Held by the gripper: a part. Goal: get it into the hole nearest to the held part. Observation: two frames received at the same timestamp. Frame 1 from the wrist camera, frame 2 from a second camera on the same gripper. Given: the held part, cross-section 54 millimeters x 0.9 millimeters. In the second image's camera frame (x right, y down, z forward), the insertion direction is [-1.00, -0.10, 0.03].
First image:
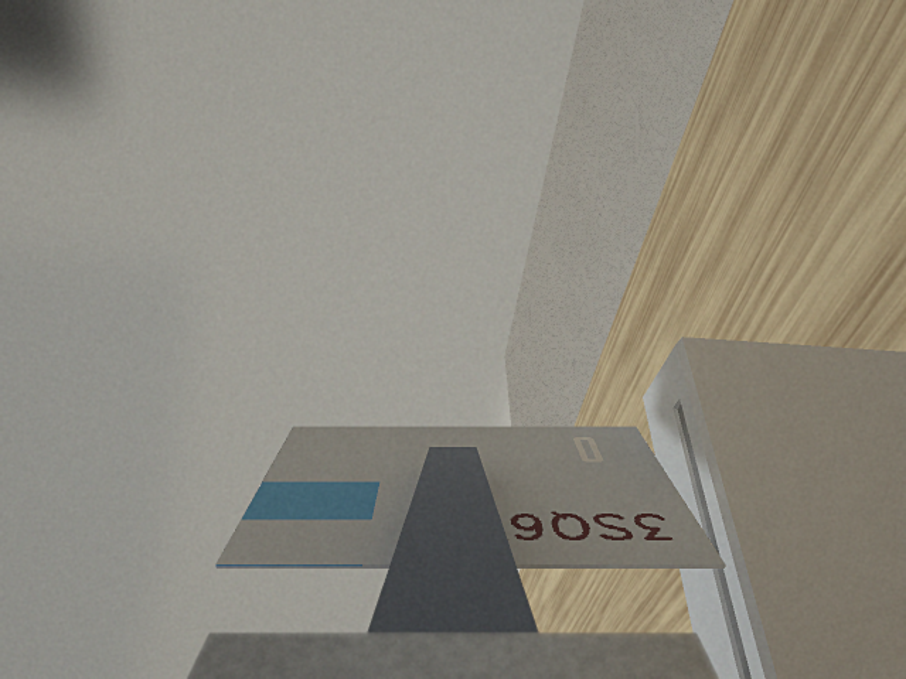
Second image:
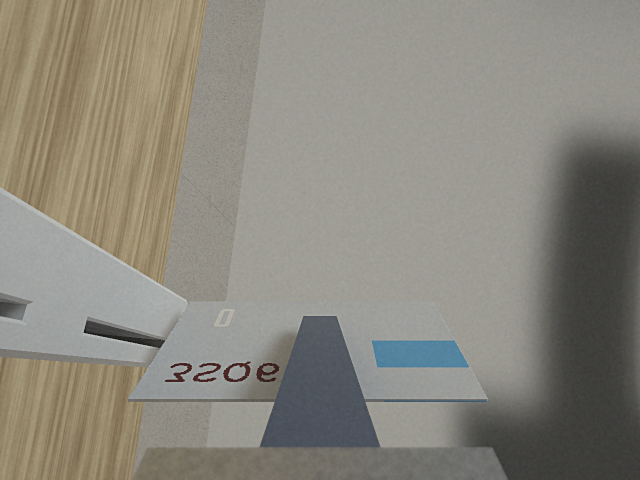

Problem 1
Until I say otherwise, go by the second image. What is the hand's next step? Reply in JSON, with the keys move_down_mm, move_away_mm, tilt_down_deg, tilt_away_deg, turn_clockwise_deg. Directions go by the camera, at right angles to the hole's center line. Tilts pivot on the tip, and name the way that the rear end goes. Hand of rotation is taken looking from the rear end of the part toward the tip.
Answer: {"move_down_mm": -0.3, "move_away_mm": -8.4, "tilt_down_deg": 6, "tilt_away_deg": 0, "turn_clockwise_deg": 35}
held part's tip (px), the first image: (672, 483)
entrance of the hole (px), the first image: (706, 523)
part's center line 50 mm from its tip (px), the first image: (433, 483)
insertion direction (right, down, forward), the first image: [1.00, 0.06, 0.07]
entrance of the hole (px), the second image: (136, 337)
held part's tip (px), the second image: (164, 342)
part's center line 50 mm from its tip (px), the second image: (333, 342)
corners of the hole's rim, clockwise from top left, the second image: (88, 319), (169, 341), (167, 349), (84, 332)
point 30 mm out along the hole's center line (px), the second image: (243, 348)
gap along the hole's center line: 5.3 mm
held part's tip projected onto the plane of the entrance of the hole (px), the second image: (147, 340)
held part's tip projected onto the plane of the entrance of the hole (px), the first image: (696, 485)
